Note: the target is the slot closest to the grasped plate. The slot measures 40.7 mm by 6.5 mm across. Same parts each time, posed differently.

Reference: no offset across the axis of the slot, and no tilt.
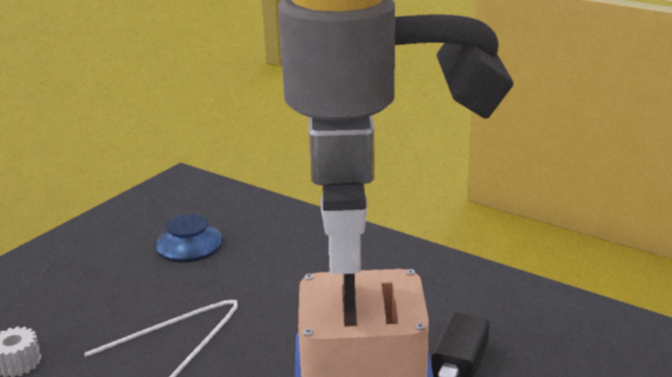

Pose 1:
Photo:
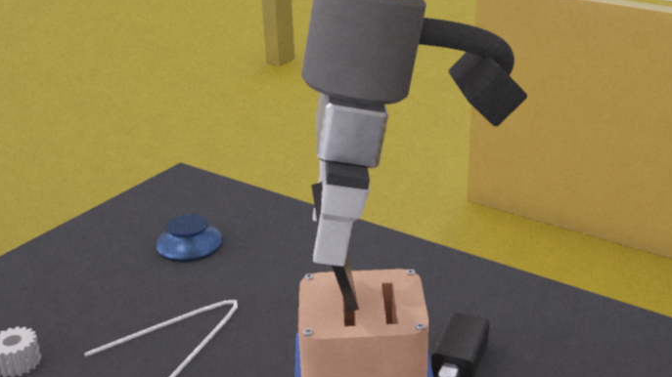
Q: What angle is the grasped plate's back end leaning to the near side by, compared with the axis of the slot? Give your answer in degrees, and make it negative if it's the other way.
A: 9
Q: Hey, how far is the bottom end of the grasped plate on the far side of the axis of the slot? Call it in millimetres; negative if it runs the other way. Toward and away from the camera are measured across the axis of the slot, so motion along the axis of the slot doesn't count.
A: 7
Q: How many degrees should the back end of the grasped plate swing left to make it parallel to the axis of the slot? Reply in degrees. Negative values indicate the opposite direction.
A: -13
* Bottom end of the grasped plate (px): (349, 287)
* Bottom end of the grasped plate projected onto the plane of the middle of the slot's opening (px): (349, 296)
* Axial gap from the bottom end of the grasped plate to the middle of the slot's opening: 7 mm
